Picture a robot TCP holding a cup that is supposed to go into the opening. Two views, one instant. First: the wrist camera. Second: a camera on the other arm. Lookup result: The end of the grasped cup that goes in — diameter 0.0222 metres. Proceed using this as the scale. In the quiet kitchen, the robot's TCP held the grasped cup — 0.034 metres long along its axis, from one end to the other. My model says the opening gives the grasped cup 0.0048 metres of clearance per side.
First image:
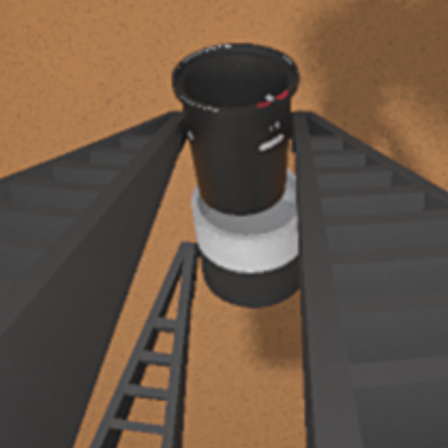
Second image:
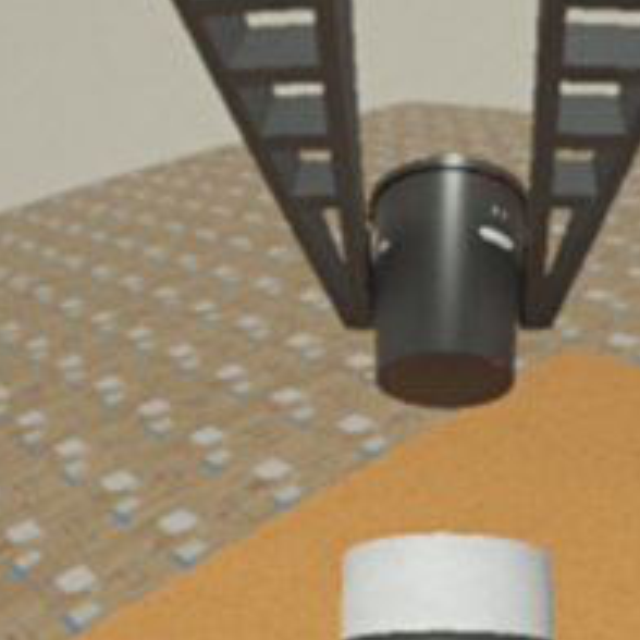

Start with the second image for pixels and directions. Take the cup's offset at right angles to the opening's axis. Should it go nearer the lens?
No
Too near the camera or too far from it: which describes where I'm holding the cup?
Too near the camera.
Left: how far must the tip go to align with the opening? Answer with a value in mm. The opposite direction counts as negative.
-1
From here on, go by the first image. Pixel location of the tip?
(242, 185)
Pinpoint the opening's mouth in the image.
(249, 197)
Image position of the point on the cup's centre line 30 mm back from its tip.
(235, 87)
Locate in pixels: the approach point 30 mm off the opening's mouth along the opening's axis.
(245, 118)
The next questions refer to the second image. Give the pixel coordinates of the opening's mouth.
(447, 561)
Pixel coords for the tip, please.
(444, 382)
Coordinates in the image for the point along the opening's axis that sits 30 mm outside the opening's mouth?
(449, 398)
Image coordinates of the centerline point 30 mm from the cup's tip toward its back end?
(449, 223)
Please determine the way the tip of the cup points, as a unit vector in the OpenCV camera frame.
[0.02, 0.92, -0.39]
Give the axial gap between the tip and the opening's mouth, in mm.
24 mm
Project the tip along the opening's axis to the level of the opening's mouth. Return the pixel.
(442, 529)
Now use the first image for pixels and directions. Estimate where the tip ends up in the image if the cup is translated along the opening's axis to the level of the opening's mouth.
(246, 247)
